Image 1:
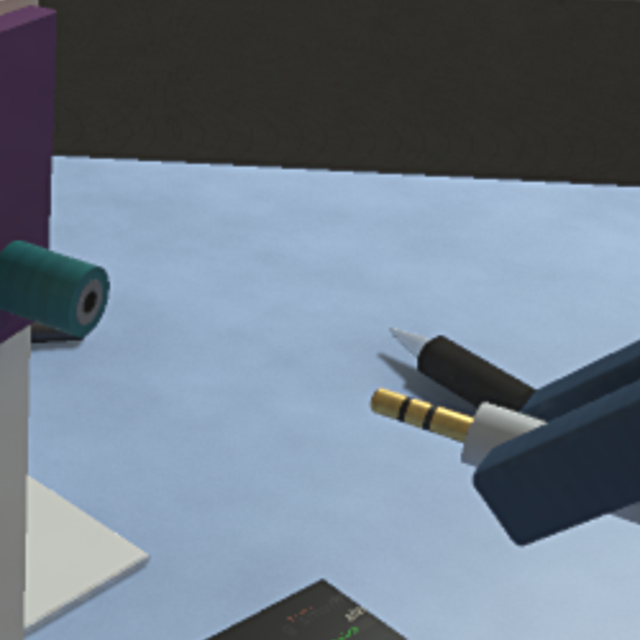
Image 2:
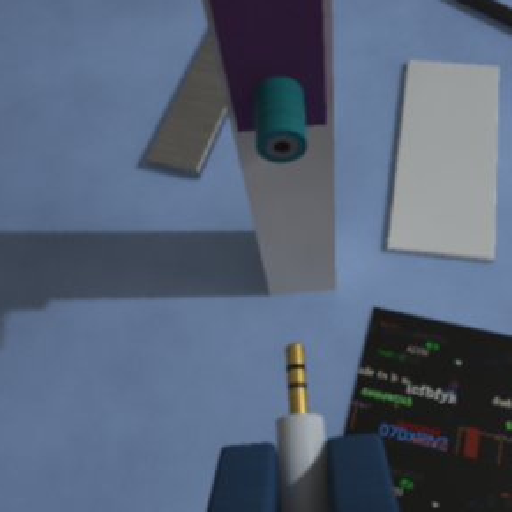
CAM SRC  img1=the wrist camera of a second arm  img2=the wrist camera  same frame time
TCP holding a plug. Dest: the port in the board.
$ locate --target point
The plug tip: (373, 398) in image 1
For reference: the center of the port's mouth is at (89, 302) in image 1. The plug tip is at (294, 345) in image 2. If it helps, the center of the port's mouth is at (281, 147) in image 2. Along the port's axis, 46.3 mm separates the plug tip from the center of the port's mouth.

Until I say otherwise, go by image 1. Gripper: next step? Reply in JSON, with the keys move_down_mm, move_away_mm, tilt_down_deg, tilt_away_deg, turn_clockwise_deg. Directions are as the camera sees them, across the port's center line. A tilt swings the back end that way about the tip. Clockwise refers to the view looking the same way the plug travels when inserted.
{"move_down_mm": 0.0, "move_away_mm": 0.0, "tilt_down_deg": 0, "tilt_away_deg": 0, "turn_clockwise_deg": 0}
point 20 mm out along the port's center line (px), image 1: (204, 341)
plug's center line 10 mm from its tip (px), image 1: (444, 422)
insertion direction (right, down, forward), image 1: [-0.82, -0.34, 0.46]
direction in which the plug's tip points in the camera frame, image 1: [-0.82, -0.34, 0.46]
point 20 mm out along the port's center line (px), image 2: (286, 224)
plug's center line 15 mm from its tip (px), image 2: (299, 425)
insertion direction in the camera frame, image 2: [-0.07, -0.89, 0.45]
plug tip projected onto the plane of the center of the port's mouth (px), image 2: (281, 146)
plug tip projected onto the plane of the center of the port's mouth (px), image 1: (89, 301)
